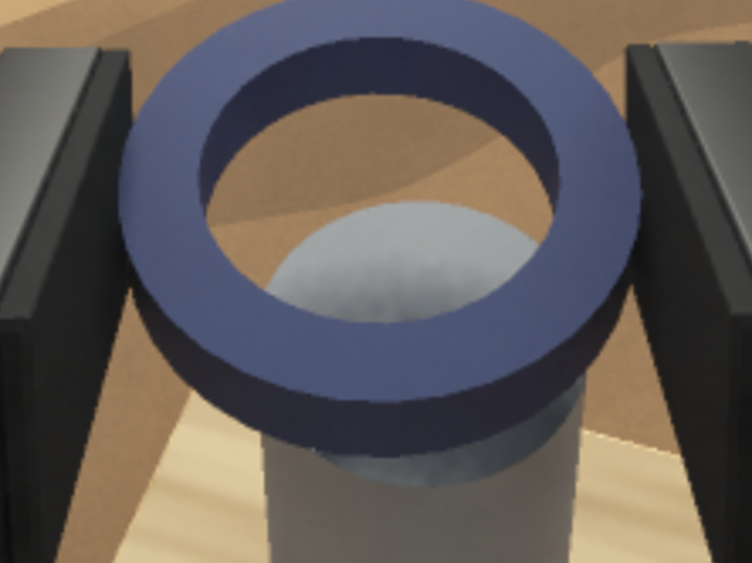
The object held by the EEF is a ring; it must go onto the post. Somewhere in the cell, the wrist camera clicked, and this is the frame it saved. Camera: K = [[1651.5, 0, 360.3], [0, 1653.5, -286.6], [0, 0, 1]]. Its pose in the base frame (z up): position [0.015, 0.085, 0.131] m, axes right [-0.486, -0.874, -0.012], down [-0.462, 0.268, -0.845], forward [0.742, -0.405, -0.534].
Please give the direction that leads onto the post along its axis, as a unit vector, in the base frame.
[0.00, 0.00, -1.00]
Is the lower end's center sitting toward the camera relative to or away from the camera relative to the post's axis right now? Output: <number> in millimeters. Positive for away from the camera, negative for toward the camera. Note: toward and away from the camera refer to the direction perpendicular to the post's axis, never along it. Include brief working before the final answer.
Lower end at (379, 225), post at (421, 332)
Gap along the axis ≈ 6.8 mm
Pushed straight on, it lands at (379, 293)
Its miss has a component of 38.2 px away from the camera
Scale that way ≈ 12.57 px/mm
Offset = 38.2 / 12.57 = 3.0 mm
=> 3.0
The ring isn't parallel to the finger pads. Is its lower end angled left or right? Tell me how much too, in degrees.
0 deg
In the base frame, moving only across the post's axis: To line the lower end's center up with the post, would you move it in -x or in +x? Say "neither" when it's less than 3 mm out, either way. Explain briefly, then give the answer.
Move right ≈ 2.8 mm, along [-0.50, -0.86, 0.00]
Move away from the camera ≈ -3.0 mm, along [0.86, -0.50, 0.00]
x: 2.8 × -0.5 + -3.0 × 0.86 = -4.0 mm
=> -x
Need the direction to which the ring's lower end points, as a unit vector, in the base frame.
[0.03, -0.01, -1.00]
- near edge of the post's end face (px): (422, 487)
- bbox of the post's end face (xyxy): [254, 202, 588, 486]
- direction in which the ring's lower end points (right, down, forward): [0.01, 0.83, 0.56]
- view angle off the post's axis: 37 deg
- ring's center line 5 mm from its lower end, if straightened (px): (378, 172)
